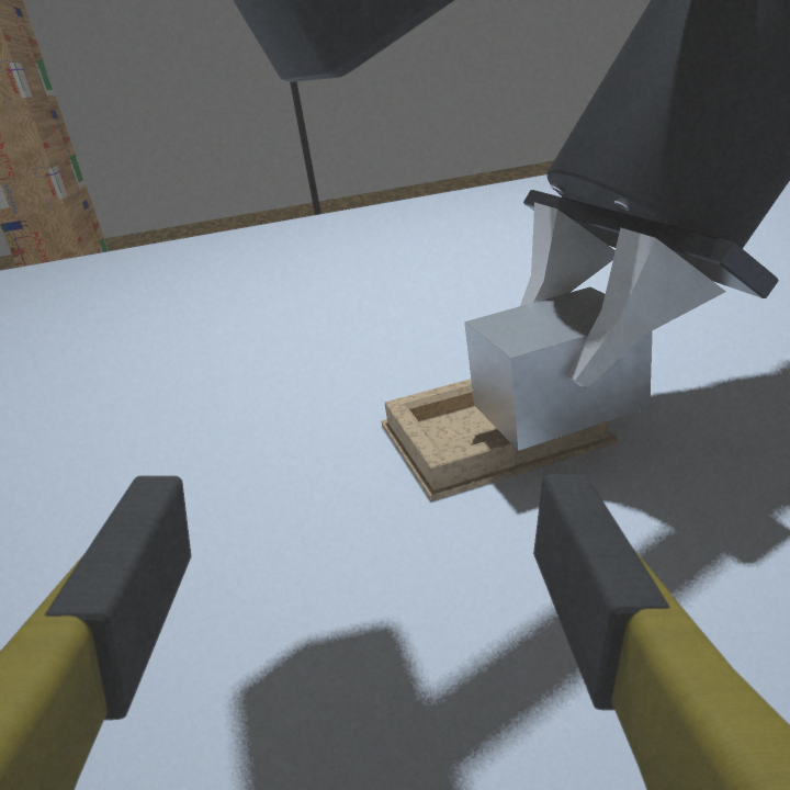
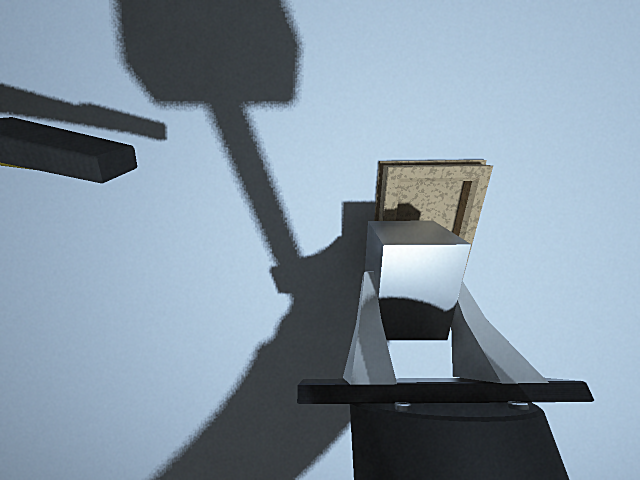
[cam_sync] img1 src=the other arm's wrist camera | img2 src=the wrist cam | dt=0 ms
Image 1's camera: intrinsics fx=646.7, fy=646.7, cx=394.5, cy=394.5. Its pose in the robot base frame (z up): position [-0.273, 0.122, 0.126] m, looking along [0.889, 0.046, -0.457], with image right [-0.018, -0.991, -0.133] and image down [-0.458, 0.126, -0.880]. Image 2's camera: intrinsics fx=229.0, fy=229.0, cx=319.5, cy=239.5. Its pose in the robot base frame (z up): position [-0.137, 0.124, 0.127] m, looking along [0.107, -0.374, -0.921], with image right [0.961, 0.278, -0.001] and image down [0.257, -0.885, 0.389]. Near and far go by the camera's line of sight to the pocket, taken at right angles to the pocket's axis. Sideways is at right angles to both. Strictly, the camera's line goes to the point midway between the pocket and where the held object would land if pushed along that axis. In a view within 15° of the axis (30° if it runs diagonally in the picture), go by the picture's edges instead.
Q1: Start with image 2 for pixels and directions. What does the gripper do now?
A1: Move the gripped block 24.6 mm right and 1.1 mm toward the camera. Then push it straight in.
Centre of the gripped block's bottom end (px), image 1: (558, 406)
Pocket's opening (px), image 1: (489, 407)
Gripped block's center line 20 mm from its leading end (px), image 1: (555, 353)
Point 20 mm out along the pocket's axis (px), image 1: (486, 357)
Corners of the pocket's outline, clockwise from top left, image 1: (408, 404), (528, 371), (578, 410), (443, 450)
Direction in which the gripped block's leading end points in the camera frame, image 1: [0.16, 0.87, 0.47]
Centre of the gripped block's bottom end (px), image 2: (395, 262)
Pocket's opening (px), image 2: (429, 229)
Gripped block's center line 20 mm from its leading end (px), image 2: (408, 281)
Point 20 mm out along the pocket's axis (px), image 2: (448, 244)
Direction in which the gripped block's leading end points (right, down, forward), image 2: [0.01, -0.36, 0.93]
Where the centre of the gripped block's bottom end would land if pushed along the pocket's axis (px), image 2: (393, 259)
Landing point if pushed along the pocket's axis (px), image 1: (558, 414)
